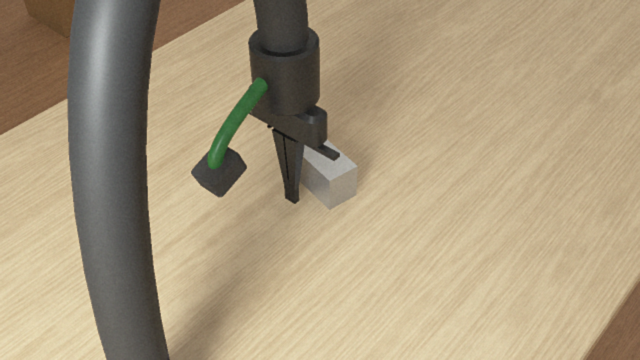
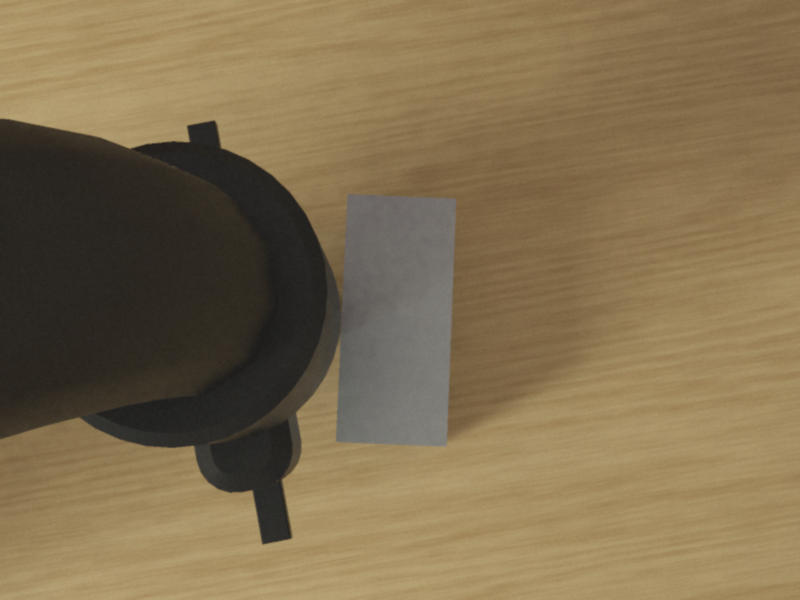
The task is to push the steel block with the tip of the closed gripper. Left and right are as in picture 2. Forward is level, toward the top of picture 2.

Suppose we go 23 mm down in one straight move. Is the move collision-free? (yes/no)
no
